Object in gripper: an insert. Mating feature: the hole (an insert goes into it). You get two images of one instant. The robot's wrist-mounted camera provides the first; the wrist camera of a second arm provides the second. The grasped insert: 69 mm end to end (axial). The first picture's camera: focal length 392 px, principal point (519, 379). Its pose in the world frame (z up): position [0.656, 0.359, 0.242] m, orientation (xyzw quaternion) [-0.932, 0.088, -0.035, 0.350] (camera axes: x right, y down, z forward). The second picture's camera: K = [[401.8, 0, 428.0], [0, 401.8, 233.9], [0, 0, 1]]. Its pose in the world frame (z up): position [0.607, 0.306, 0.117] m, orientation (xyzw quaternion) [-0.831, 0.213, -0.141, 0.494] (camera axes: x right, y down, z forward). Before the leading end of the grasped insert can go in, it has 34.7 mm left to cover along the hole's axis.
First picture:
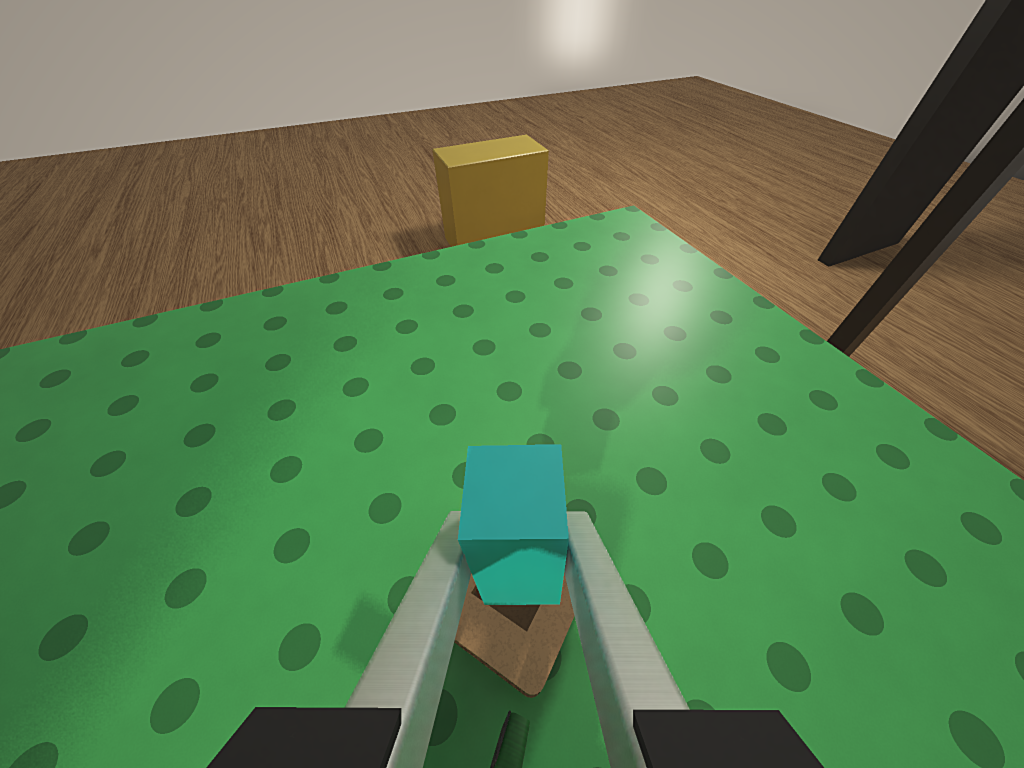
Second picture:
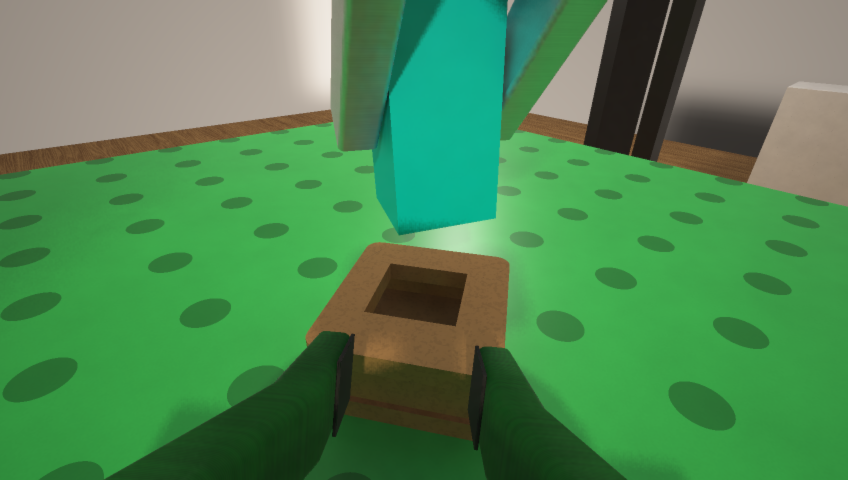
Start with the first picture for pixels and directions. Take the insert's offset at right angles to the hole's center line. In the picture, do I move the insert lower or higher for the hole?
Move it higher in the picture.

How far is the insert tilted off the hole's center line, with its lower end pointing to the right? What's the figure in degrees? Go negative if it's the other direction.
2.6

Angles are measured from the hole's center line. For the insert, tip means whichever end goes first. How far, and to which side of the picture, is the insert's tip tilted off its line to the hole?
2.6° to the right

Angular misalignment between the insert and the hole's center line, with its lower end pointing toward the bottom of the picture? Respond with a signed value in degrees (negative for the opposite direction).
1.6

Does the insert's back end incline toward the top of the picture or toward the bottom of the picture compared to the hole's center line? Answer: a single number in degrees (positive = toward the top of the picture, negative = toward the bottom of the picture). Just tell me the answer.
1.6

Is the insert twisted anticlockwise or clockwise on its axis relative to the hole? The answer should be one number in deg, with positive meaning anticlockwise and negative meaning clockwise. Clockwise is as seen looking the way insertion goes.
30.4

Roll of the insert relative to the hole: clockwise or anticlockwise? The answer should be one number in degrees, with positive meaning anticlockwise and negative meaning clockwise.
30.4
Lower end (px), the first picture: (522, 564)
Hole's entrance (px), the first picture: (515, 580)
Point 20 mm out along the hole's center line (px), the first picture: (515, 568)
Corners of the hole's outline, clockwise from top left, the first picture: (505, 536), (557, 568), (526, 631), (470, 593)
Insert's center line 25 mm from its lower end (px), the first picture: (519, 543)
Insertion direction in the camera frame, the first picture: [0.00, 0.66, 0.75]
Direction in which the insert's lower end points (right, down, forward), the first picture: [0.04, 0.68, 0.73]
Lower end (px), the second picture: (432, 207)
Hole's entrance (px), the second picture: (419, 291)
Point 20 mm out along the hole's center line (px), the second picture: (420, 244)
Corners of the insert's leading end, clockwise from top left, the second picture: (376, 197), (457, 185), (495, 218), (398, 235)
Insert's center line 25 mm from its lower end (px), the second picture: (430, 129)
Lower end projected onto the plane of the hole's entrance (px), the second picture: (429, 293)
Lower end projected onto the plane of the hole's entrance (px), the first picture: (521, 586)
